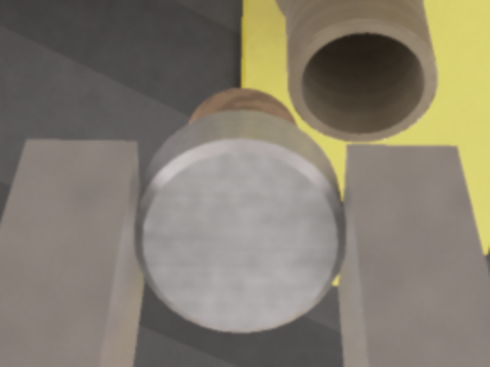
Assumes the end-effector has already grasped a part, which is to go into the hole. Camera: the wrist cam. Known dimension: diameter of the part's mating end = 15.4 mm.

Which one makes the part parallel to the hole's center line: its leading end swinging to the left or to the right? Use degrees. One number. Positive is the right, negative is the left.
1
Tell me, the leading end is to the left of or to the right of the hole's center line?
Left
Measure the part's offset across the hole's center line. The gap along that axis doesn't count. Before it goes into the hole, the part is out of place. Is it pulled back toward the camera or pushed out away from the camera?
Pushed out
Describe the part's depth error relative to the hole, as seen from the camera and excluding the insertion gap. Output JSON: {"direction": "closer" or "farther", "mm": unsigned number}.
{"direction": "farther", "mm": 1.0}
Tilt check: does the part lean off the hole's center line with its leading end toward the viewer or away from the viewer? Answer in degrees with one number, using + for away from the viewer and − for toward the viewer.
16
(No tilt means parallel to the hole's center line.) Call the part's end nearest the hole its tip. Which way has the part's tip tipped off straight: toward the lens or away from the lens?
Away from the lens, by 16°.
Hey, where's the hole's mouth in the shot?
[362, 84]
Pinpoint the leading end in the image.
[242, 142]
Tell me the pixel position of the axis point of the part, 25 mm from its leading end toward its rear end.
[240, 233]
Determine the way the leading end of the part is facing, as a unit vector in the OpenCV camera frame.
[0.01, -0.31, 0.95]
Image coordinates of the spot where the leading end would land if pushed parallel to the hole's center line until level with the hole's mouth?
[244, 95]
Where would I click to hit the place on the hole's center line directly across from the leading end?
[368, 130]
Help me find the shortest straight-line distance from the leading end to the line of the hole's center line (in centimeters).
1.52 cm
